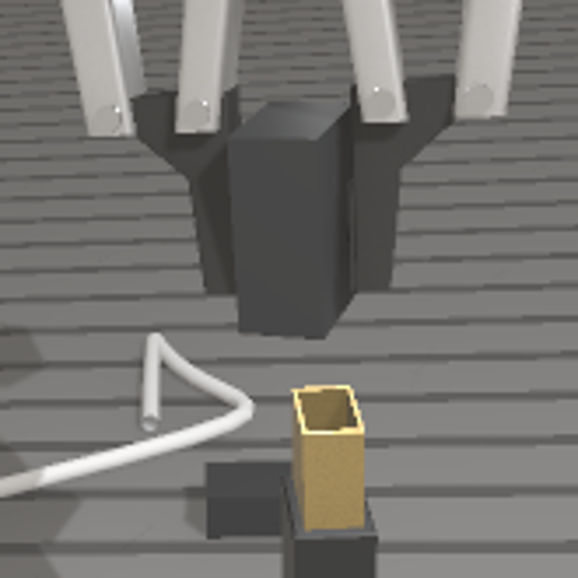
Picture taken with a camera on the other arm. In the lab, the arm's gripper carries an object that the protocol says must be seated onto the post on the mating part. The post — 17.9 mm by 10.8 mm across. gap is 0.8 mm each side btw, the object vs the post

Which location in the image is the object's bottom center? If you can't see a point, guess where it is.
(300, 312)
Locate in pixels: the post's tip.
(327, 409)
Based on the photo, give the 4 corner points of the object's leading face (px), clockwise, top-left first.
(277, 287), (358, 292), (324, 341), (238, 334)
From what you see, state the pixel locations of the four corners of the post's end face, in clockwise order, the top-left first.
(292, 388), (350, 385), (364, 431), (303, 435)
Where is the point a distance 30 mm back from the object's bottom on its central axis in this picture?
(293, 147)
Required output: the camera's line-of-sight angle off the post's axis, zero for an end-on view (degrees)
62°
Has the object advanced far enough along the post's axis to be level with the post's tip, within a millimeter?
No
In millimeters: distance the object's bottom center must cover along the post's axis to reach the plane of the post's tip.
20.1 mm
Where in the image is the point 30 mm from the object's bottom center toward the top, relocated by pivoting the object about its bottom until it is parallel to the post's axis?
(298, 149)
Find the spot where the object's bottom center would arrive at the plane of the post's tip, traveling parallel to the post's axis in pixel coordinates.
(301, 413)
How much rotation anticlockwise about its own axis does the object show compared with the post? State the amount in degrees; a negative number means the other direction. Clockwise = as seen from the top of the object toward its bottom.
-23
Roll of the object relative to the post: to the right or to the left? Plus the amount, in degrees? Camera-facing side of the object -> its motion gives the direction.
Left, 23°
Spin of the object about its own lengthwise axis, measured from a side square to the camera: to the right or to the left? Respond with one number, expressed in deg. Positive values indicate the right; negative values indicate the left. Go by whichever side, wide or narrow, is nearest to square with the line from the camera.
-18
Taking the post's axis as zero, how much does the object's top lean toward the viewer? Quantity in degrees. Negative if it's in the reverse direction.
-2
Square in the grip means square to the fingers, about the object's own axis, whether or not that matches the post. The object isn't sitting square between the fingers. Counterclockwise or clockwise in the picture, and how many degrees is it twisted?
Clockwise, 12°
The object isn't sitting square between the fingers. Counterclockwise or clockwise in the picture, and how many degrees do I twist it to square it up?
Counterclockwise, 12°
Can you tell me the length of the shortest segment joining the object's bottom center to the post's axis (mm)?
5.0 mm
